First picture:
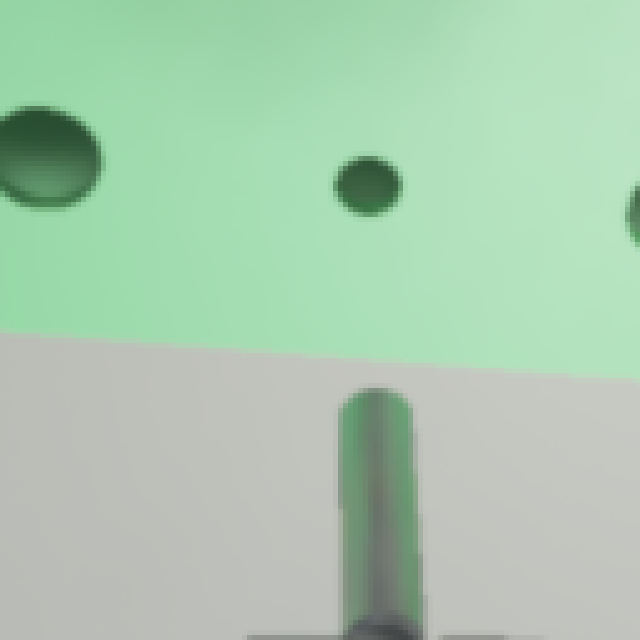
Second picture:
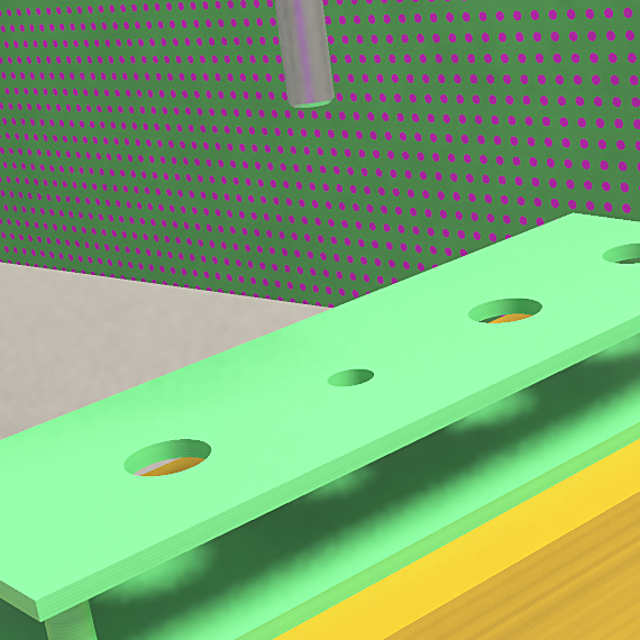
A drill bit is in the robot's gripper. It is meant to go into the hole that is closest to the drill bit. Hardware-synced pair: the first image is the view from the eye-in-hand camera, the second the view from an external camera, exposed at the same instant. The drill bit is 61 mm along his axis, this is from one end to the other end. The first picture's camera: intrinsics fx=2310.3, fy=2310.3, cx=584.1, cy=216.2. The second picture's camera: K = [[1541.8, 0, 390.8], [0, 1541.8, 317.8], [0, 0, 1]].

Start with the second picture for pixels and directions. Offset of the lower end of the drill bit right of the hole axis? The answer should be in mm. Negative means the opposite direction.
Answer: 0.5

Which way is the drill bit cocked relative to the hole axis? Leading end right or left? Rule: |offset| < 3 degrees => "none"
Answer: none

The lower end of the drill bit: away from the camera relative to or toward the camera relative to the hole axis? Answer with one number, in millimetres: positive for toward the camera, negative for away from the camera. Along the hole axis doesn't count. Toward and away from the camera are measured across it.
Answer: -1.3

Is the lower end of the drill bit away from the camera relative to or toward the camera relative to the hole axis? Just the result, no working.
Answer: Away
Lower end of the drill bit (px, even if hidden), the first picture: (375, 414)
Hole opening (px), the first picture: (368, 186)
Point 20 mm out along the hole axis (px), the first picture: (363, 304)
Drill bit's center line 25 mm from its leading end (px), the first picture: (383, 625)
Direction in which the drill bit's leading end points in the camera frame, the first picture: [-0.10, -0.51, 0.85]
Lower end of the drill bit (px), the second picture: (311, 104)
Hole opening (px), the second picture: (350, 377)
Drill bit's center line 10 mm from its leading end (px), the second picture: (301, 25)
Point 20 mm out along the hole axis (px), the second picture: (328, 234)
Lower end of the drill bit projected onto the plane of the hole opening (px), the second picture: (353, 373)
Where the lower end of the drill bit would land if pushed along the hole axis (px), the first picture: (381, 180)

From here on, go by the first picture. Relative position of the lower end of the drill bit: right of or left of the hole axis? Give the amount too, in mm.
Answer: Right, 1.2 mm
